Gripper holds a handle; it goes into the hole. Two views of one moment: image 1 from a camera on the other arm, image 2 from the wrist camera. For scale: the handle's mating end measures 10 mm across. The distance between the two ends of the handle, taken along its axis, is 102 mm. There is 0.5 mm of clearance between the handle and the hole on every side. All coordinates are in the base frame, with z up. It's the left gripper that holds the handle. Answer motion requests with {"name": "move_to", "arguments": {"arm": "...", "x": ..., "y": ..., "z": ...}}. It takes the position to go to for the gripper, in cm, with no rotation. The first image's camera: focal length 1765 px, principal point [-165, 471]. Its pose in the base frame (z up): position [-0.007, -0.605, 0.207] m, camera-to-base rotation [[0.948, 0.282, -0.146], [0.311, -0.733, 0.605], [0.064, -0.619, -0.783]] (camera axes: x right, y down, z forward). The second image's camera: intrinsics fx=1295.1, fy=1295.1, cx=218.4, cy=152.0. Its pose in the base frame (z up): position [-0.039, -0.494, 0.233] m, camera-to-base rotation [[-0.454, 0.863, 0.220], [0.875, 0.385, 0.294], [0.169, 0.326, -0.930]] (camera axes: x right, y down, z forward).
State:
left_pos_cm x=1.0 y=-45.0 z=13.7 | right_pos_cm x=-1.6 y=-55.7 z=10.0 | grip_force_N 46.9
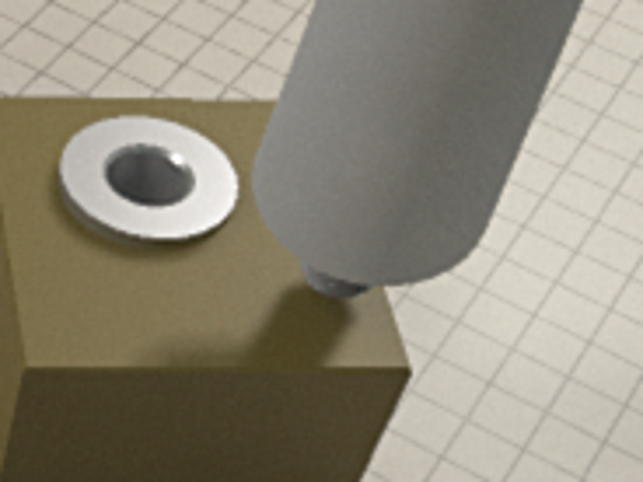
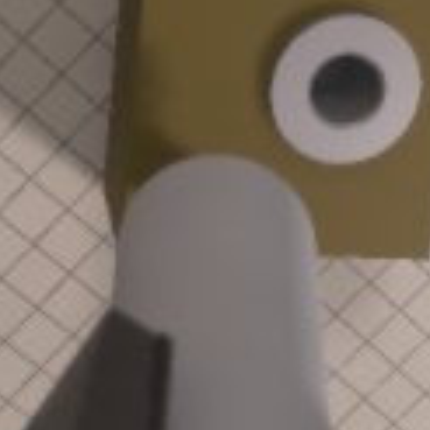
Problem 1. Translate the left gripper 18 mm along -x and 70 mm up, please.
{"name": "move_to", "arguments": {"arm": "left", "x": -0.8, "y": -45.0, "z": 20.7}}
